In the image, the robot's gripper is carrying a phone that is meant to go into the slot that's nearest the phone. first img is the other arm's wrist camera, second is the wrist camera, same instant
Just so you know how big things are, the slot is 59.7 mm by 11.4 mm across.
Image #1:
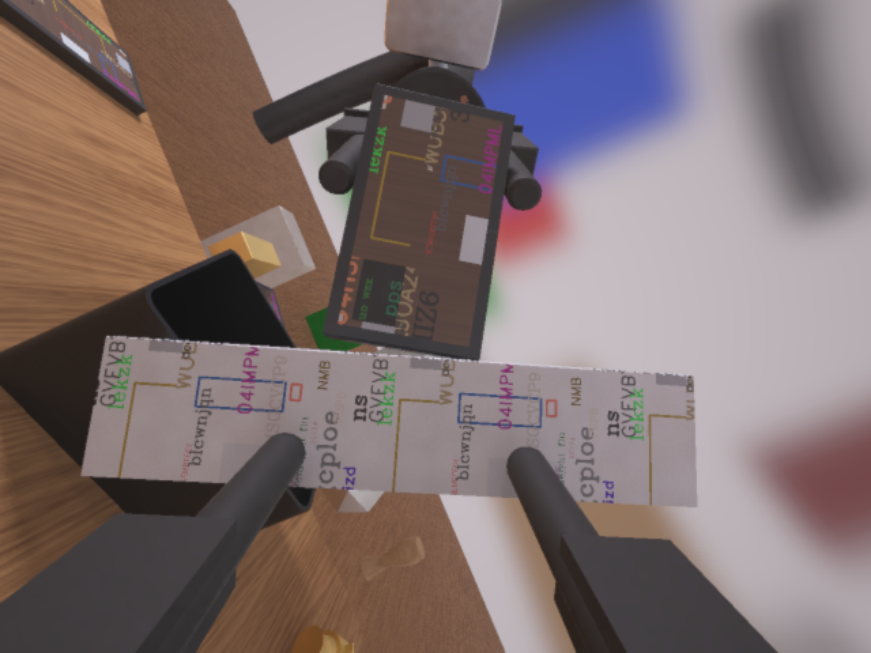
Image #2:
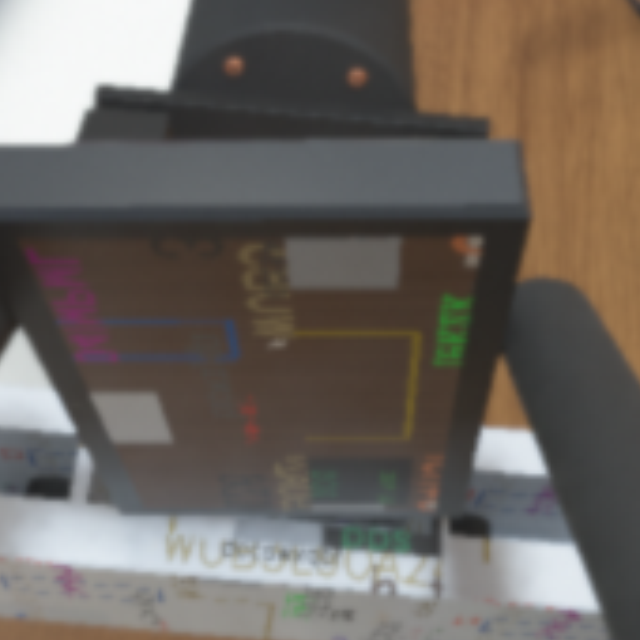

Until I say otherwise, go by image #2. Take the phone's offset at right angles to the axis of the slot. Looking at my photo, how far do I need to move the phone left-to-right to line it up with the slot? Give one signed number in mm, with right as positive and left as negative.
-5.0 mm
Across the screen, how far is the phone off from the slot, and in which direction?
5.0 mm to the right
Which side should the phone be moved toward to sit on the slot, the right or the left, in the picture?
left
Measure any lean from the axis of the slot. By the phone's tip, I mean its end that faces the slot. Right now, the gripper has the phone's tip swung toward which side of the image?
Right
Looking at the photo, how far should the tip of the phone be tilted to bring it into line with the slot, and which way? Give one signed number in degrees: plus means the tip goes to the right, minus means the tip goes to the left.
-6°
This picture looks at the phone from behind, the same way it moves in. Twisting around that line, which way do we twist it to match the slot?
Clockwise.
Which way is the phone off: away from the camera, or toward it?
toward
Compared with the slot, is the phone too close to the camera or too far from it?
Too close
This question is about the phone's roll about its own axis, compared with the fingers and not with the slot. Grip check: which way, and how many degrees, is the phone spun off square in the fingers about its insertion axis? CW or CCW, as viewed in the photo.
CCW 3°
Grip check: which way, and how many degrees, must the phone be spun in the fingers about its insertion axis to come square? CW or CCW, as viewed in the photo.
CW 3°
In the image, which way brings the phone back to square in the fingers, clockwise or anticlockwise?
clockwise
